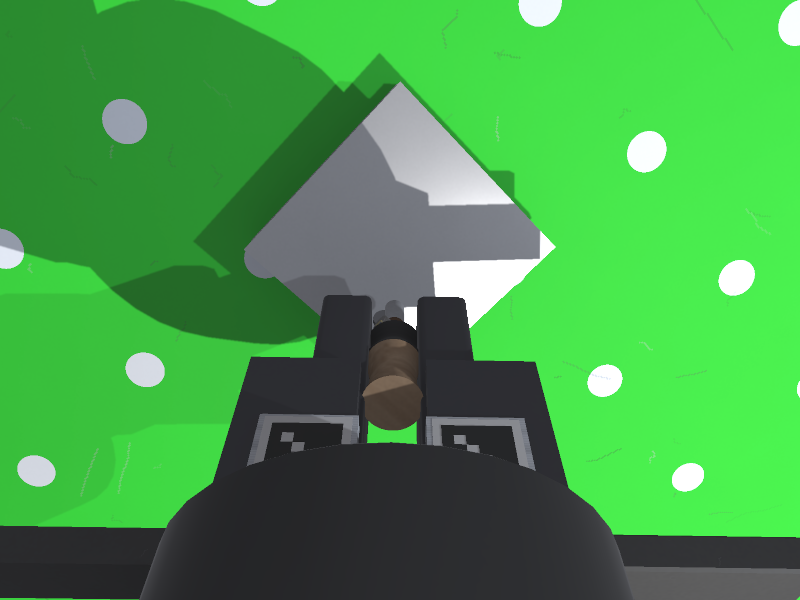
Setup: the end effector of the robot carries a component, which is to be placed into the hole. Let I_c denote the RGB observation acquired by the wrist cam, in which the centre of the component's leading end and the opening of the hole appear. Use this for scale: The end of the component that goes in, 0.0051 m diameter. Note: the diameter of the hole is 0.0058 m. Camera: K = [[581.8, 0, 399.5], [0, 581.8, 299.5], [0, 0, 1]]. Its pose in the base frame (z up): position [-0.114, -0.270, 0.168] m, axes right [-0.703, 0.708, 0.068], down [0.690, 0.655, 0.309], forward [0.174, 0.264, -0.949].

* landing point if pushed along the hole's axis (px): (393, 300)
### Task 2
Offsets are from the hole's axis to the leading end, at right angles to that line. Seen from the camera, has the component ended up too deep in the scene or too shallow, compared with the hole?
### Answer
Too shallow
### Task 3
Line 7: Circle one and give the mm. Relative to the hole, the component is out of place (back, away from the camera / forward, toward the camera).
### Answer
Forward, toward the camera, 5.1 mm
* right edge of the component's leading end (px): (404, 307)
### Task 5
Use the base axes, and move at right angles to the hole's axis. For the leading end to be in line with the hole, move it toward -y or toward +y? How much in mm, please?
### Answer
+y, 1.9 mm
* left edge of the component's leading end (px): (385, 309)
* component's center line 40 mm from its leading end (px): (393, 382)
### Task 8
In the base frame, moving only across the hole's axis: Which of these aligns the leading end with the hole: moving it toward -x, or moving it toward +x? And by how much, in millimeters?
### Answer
+x, 5.9 mm
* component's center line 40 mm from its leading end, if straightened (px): (406, 372)
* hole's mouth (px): (383, 319)
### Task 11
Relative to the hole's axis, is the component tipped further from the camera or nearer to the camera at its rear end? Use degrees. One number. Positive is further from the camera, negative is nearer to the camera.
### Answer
3
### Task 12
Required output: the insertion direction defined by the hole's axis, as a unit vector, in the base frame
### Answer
[0.00, 0.00, -1.00]
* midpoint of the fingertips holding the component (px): (394, 325)
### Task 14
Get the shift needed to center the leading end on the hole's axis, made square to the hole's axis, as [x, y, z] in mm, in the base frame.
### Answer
[5.9, 1.9, 0.0]
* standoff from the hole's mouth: 6.6 mm
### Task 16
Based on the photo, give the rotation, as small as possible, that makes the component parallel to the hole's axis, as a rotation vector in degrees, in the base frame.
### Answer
[0, -5, 0]
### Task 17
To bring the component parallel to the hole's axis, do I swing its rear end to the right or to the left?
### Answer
right
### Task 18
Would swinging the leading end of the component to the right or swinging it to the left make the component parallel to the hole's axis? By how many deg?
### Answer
left, 4°
